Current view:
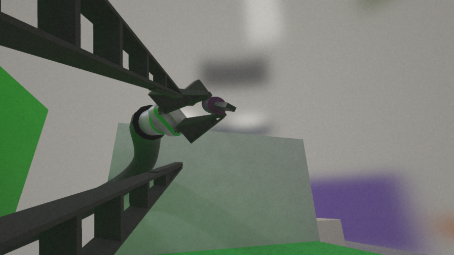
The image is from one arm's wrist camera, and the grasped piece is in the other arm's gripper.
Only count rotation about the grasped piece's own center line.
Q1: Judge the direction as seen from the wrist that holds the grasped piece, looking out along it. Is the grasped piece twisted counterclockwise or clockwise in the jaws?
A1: Clockwise
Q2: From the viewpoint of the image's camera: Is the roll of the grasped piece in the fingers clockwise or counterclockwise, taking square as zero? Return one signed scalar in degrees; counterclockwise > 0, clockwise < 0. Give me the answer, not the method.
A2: 25
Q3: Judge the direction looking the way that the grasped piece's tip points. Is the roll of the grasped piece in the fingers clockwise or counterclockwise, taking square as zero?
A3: Clockwise
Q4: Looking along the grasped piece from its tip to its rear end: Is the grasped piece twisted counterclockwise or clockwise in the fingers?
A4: Counterclockwise
